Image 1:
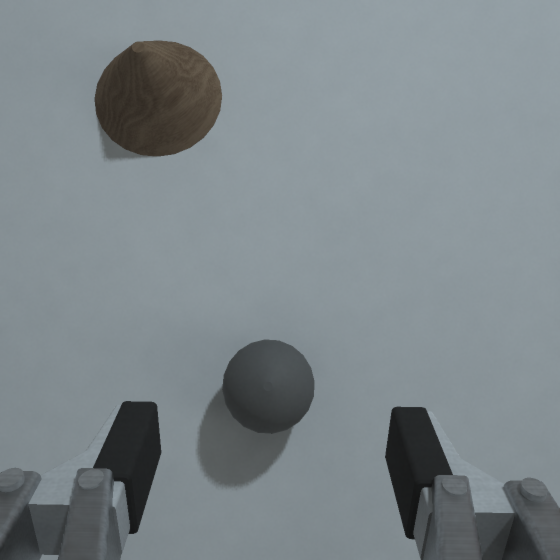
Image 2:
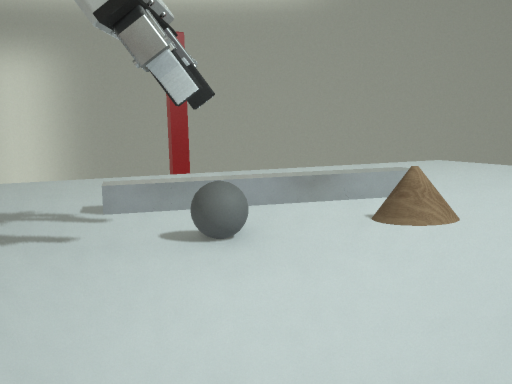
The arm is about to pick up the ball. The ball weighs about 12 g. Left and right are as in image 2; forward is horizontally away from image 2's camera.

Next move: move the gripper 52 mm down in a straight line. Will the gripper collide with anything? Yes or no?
No
